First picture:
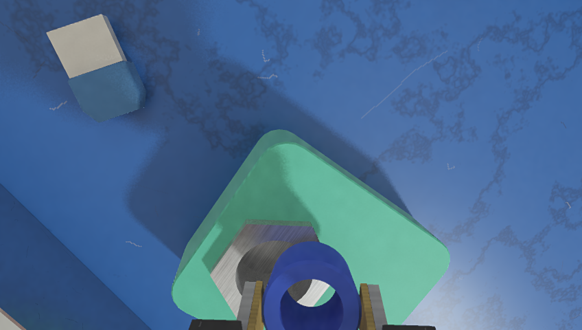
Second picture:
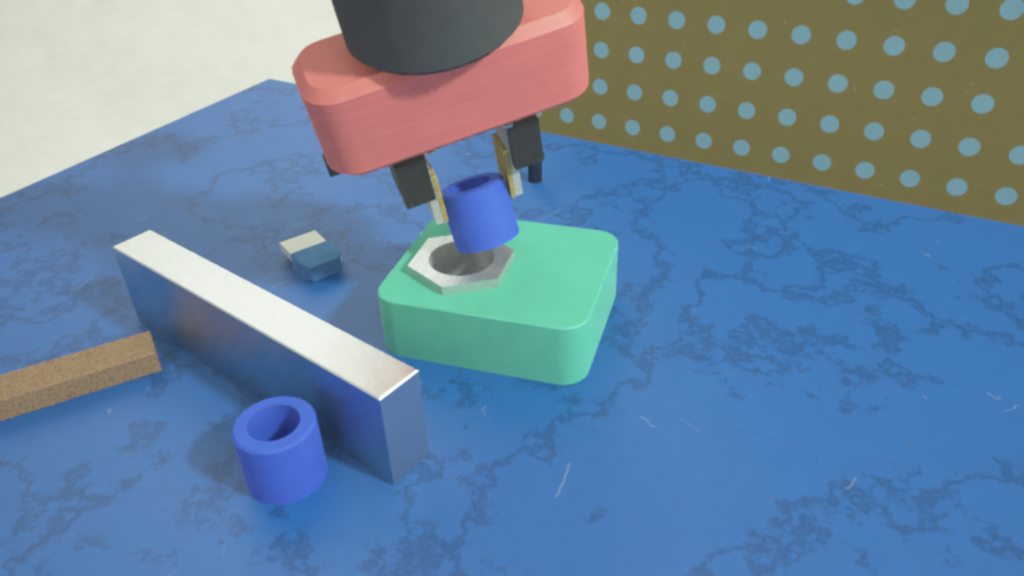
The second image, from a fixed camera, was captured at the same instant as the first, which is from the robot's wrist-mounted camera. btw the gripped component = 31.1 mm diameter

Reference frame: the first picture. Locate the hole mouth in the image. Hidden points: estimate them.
[274, 276]

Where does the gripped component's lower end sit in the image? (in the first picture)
[311, 281]

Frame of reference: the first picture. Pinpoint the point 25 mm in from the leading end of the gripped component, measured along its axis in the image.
[311, 307]

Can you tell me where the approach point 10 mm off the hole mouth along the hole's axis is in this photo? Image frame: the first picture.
[276, 291]

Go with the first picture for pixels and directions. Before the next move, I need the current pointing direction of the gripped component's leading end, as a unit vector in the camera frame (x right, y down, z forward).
[0.06, -0.01, 1.00]

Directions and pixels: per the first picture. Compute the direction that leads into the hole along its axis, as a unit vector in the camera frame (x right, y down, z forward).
[-0.13, -0.27, 0.95]

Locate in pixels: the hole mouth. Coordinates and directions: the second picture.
[461, 257]

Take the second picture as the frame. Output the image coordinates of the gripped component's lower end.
[487, 239]

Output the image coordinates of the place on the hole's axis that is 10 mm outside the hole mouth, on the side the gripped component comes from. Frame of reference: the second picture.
[460, 239]

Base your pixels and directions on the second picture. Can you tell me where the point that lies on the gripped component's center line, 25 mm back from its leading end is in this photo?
[471, 189]

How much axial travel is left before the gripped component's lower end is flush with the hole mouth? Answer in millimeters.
7 mm

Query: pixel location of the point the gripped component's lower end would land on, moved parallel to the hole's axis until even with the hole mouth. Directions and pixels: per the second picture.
[488, 251]

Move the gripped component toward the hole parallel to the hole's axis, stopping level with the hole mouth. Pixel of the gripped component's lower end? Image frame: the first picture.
[308, 271]

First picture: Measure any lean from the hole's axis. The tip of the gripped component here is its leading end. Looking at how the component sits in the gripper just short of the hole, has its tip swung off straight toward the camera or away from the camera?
Its tip has swung 17° away from the camera.

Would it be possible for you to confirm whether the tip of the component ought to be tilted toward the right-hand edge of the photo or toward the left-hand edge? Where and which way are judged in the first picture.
It ought to be tilted toward the left-hand edge.

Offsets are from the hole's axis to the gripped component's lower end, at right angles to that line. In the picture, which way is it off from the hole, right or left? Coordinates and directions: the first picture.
right

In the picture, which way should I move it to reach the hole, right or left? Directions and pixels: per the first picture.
left

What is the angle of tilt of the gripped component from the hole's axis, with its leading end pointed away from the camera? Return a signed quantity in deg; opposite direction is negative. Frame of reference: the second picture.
-12

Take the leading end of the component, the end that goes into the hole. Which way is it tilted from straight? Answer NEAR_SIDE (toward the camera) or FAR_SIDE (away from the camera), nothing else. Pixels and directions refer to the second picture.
NEAR_SIDE
